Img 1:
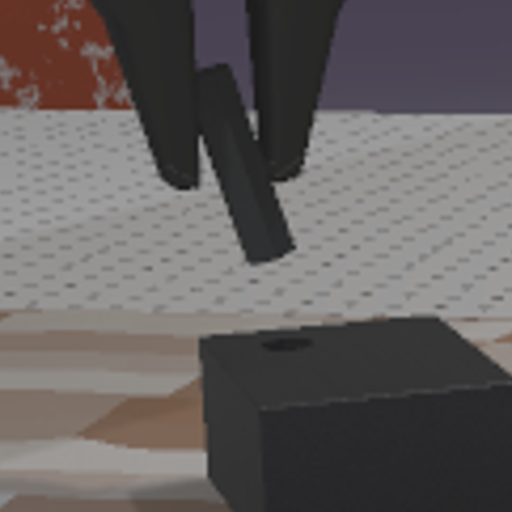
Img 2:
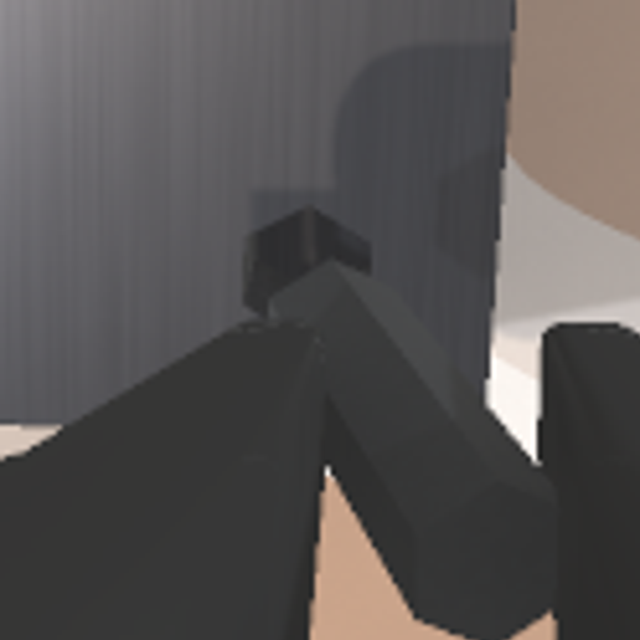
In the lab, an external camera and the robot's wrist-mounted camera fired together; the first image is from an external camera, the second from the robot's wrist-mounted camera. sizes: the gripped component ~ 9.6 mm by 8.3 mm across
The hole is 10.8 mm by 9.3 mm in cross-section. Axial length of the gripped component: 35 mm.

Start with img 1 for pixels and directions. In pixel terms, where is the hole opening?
[288, 344]
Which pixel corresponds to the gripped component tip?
[271, 255]
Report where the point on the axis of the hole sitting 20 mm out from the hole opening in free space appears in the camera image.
[281, 235]
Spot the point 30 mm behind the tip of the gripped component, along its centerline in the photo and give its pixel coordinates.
[213, 96]
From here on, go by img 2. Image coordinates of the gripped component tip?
[331, 327]
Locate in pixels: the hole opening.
[306, 274]
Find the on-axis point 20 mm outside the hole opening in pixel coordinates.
[288, 373]
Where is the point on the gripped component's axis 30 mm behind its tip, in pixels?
[469, 527]
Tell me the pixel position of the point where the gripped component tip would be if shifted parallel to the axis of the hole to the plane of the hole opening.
[342, 248]
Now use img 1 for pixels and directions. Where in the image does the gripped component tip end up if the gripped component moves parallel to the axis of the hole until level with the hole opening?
[277, 348]
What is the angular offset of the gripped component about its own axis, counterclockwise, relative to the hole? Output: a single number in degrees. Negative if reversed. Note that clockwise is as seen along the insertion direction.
3
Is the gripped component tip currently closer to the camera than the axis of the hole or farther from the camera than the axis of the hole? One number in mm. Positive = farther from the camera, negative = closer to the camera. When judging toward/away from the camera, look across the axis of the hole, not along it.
-2.6
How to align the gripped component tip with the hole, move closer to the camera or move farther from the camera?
Farther
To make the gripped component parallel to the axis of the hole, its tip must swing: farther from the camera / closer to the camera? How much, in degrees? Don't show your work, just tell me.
Closer, 3 deg
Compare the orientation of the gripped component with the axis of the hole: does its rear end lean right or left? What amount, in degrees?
Left, 16 deg
